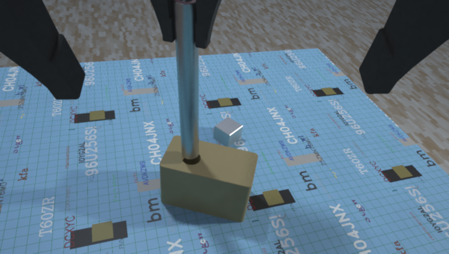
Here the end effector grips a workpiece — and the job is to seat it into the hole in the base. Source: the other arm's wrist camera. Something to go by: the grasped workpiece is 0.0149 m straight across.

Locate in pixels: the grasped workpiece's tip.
[190, 152]
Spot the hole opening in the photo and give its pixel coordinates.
[191, 157]
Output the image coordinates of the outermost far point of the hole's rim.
[191, 151]
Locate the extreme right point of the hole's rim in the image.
[200, 158]
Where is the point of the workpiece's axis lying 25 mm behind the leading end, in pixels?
[189, 131]
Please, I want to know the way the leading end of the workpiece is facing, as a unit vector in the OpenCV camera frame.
[-0.05, 0.73, 0.68]
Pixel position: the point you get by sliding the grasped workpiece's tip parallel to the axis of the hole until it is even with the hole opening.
[190, 157]
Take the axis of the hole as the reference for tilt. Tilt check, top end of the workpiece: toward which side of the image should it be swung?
Right
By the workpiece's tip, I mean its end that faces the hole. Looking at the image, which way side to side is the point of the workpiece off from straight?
Right
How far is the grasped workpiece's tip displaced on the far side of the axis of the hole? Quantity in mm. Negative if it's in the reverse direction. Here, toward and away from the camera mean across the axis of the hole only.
0.5
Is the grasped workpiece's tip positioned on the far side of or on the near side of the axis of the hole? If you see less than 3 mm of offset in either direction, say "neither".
neither
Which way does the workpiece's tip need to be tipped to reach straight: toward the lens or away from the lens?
Toward the lens, by 3°.
